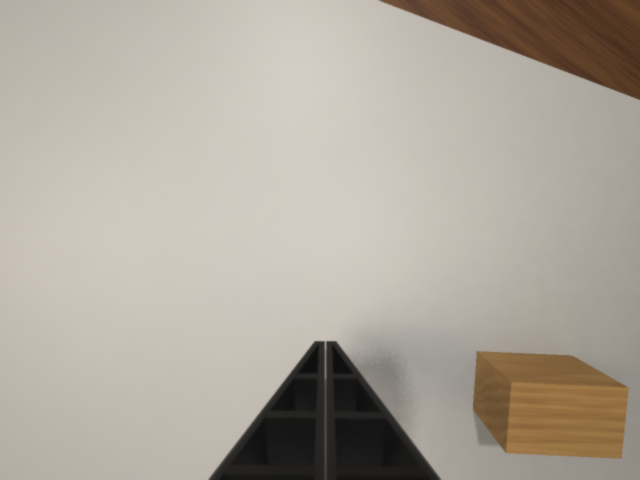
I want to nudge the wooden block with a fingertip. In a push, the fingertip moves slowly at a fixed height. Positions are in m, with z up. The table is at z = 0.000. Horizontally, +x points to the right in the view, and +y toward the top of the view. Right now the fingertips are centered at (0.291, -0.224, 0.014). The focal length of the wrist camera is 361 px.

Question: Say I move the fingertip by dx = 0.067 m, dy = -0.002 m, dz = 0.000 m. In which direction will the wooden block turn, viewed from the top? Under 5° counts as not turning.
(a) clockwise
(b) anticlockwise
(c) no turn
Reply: a
